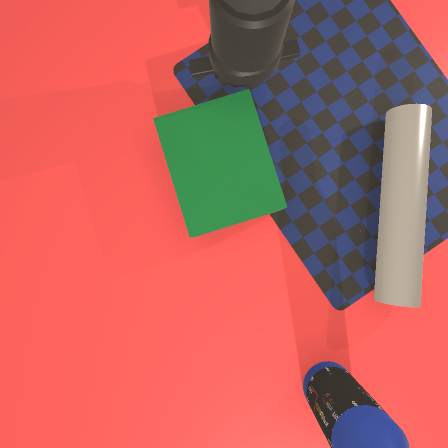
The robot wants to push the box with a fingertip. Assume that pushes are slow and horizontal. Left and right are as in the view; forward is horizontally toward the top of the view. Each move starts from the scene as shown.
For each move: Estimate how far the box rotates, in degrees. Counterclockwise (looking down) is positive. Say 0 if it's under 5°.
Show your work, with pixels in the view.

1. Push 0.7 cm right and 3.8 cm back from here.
Center of mass: (220, 167)
Path: (241, 82) to (248, 117)
Looking along the push, its line passes 4.1 cm left of the center of mass.
Pushing on the left turns it clockwise.
Answer: -8

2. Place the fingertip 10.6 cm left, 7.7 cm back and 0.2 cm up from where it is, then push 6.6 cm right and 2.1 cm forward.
Center of mass: (220, 167)
Path: (141, 153) to (204, 133)
Looking along the push, its line passes 4.1 cm left of the center of mass.
Pushing on the left turns it clockwise.
Answer: -37

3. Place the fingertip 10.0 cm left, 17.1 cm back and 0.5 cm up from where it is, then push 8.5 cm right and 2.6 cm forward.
Center of mass: (220, 167)
Path: (145, 242) to (227, 216)
Looking along the push, its line passes 5.0 cm right of the center of mass.
Pushing on the right turns it counterclockwise.
Answer: 34
